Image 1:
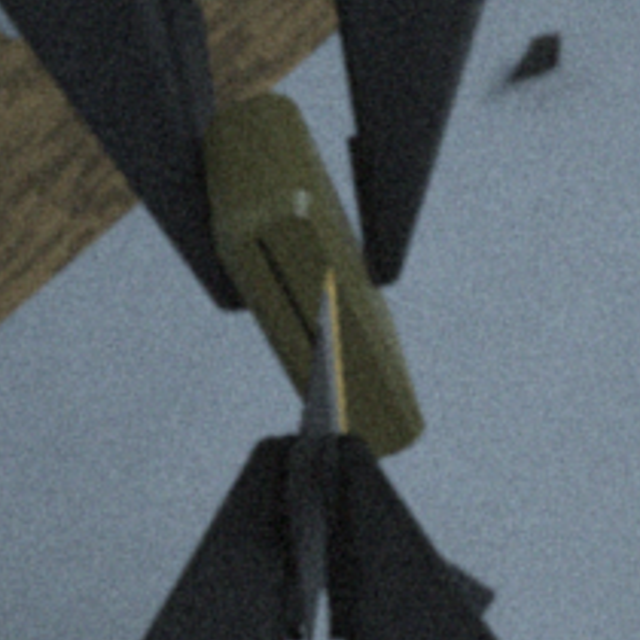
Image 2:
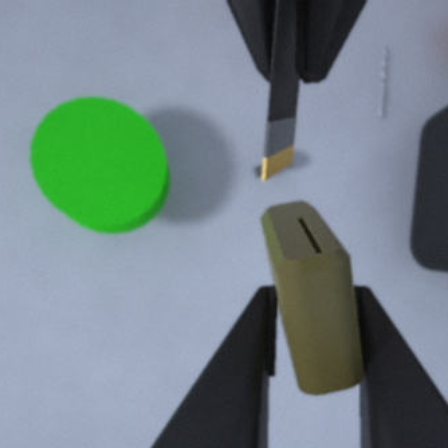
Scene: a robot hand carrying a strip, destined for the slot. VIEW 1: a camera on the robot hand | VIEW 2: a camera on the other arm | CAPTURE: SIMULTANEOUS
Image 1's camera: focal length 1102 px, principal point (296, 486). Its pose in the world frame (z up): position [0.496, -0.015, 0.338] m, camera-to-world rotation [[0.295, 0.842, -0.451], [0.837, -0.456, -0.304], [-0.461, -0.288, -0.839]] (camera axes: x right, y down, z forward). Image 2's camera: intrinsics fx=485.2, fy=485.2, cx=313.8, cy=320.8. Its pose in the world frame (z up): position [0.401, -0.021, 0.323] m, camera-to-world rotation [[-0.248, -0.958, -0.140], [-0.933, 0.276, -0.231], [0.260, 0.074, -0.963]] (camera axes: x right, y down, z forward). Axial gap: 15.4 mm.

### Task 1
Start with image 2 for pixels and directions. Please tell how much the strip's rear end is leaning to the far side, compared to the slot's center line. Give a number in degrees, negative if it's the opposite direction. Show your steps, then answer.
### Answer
If it were straight, the strip would be seen about 80° from end-on
It's seen about 81° from end-on
Its rear end leans 81 - 80 = 1° to the far side, so its leading end points to the near side
=> 1
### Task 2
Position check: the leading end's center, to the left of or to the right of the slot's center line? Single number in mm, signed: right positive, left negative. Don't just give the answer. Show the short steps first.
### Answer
Leading end at (278, 170), slot at (309, 232)
Gap along the axis ≈ 15.4 mm
Pushed straight in, it lands at (290, 240)
Its miss has a component of 19.3 px left
Scale that way ≈ 4.43 px/mm
Offset = 19.3 / 4.43 = 4.4 mm
=> -4.4
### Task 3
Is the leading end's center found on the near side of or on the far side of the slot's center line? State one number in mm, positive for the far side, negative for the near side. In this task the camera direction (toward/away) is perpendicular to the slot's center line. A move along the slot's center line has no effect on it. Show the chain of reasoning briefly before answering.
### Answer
Image 2: leading end at (278, 170), slot at (309, 232)
Image 1: leading end at (337, 355), slot at (299, 317)
Let g be the gap along the axis, d the offset away from image 2's camera, and s the offset to the right in image 2
s ≈ -4.3 mm
In image 2 it looks 13.6 mm out along the axis: 0.95 g + 0.3 d + 0.01 s = 13.6
In image 1 it looks 5.6 mm out along the axis: 0.59 g + 0.8 d + 0.11 s = 5.6
Solving: g = 15.6 mm, d = -3.9 mm
=> -3.9
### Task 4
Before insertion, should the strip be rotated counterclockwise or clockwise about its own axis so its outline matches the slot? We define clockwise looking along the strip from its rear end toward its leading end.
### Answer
Counterclockwise
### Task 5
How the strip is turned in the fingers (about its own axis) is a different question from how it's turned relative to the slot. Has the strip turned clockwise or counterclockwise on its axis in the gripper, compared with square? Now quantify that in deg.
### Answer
Counterclockwise, 3 degrees
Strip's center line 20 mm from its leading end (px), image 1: (318, 471)
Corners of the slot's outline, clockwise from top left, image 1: (254, 241), (262, 238), (339, 385), (332, 388)
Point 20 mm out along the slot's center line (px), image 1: (318, 408)
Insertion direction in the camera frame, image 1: [-0.12, -0.69, 0.71]
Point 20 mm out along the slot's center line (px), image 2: (294, 141)
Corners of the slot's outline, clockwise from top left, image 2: (297, 217), (302, 216), (323, 251), (317, 253)
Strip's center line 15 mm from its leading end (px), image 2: (286, 91)
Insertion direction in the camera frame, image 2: [0.14, 0.87, 0.47]
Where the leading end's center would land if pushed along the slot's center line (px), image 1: (321, 288)
